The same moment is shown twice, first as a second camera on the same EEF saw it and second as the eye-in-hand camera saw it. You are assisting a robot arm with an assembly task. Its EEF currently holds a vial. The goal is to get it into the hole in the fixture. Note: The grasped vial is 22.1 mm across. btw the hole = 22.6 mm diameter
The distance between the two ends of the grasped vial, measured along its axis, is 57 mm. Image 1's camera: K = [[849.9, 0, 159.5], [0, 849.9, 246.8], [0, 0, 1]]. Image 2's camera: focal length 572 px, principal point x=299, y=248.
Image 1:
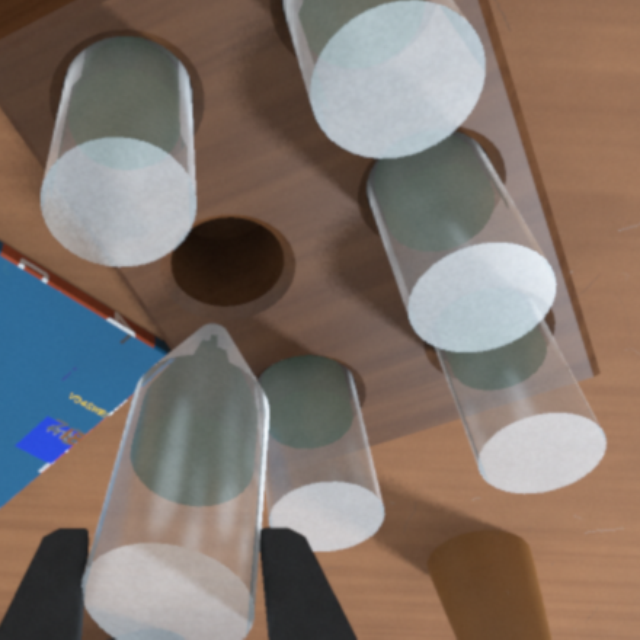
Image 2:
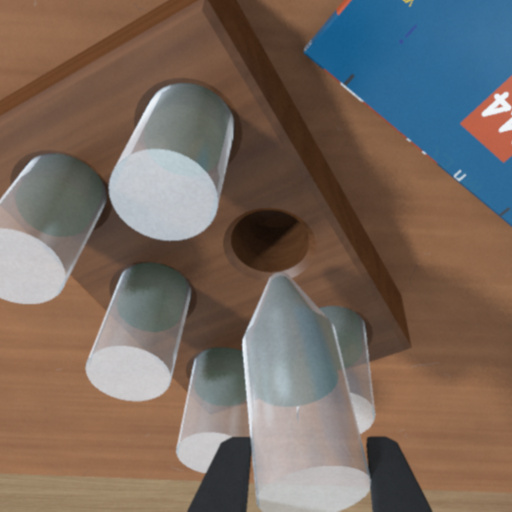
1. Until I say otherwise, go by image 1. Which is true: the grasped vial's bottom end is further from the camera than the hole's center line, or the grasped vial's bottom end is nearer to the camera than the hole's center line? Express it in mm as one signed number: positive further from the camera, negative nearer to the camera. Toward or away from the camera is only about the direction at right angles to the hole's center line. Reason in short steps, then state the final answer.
Image 1: tip at x=213, y=335, hole at x=227, y=269
Image 2: tip at x=279, y=279, hole at x=269, y=246
Let g be the gap along the axis, d the offset away from image 1's camera, and s the offset to the right in image 1
s ≈ -3.7 mm
In image 1 it looks 11.8 mm out along the axis: 0.62 g + 0.78 d + 0.01 s = 11.8
In image 2 it looks 8.4 mm out along the axis: 0.61 g - 0.78 d + 0.15 s = 8.4
Solving: g = 16.9 mm, d = 1.7 mm
Final answer: 1.7
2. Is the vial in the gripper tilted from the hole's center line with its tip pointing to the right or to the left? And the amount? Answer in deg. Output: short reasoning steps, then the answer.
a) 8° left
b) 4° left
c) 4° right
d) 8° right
Tip at x=213, y=335
50 mm back along its center line: x=174, y=561
If it were straight, that would be at x=229, y=588
The difference has a component of 51.6 px to the left
At about 7.46 px/mm, that's 51.6 / 7.46 = 6.9 mm
Its back end leans asin(6.9 / 50) = 8° that way, so its tip points to the right
Final answer: d
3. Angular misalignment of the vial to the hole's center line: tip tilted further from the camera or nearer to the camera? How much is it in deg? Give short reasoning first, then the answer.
If it were straight, the vial would be seen about 43° from end-on
It's seen about 37° from end-on
Its back end leans 43 - 37 = 6° nearer to the camera, so its tip points further from the camera
Final answer: Further, 6°
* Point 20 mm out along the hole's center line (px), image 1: x=234, y=339
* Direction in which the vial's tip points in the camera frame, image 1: [0.16, -0.51, 0.85]
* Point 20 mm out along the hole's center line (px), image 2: x=265, y=293
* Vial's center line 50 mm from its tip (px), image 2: x=309, y=461
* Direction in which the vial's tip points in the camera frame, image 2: [-0.14, -0.68, 0.72]
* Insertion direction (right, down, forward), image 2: [0.01, -0.61, 0.79]
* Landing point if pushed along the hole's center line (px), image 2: x=281, y=241
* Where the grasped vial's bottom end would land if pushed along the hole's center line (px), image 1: x=209, y=277
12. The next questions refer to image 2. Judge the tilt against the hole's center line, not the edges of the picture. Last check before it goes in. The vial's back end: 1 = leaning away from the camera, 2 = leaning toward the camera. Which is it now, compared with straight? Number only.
1
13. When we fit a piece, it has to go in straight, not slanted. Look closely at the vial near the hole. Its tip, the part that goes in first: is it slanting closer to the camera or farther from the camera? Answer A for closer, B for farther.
A
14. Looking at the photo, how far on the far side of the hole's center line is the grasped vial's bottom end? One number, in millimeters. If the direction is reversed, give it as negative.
-2.3
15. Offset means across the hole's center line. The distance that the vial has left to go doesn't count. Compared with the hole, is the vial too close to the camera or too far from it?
Too close
